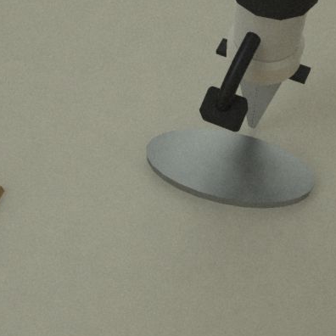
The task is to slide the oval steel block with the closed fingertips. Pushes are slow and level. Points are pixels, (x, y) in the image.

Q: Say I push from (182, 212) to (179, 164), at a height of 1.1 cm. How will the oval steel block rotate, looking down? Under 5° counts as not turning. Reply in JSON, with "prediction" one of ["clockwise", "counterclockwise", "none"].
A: {"prediction": "clockwise"}
